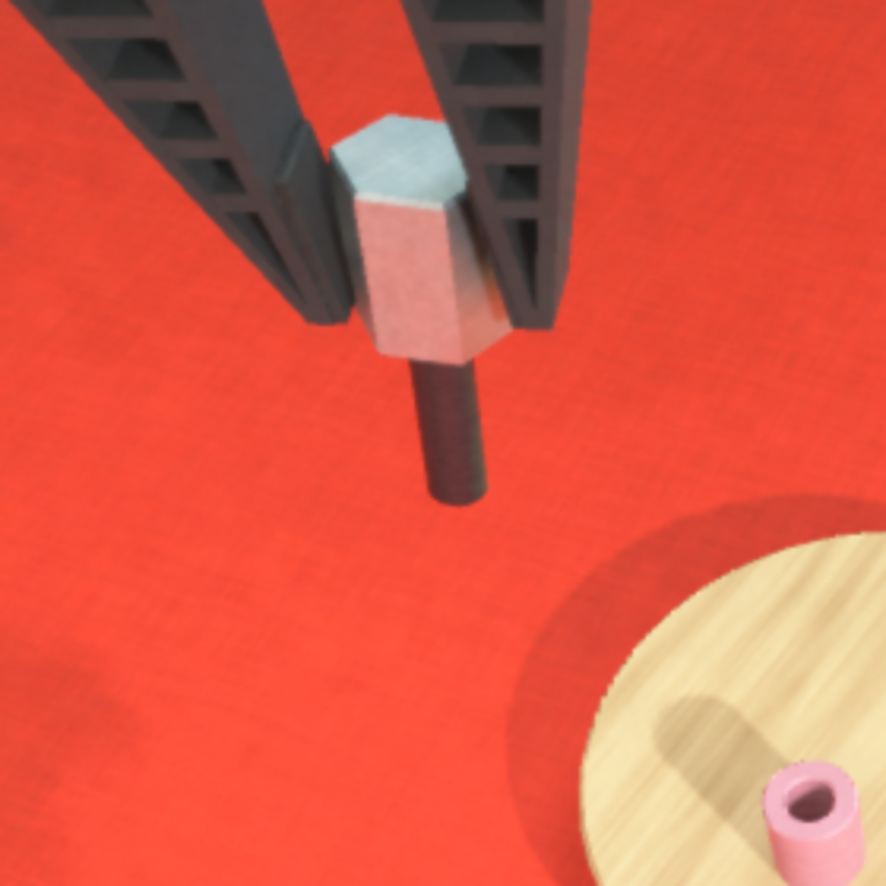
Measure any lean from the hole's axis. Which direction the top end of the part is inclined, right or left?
It is inclined to the right.

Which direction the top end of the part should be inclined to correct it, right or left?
It should be inclined to the left.

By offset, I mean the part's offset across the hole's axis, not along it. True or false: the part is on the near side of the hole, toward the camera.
False

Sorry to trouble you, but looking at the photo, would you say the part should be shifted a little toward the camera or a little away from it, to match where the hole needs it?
toward

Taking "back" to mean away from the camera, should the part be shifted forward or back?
forward

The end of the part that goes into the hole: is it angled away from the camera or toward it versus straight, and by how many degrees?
Toward the camera, 4°

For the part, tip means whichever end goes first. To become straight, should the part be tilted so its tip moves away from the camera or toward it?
It should be tilted so its tip moves away from the camera.

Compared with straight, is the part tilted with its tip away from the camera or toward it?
It's tilted with its tip toward the camera.

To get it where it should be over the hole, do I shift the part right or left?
right
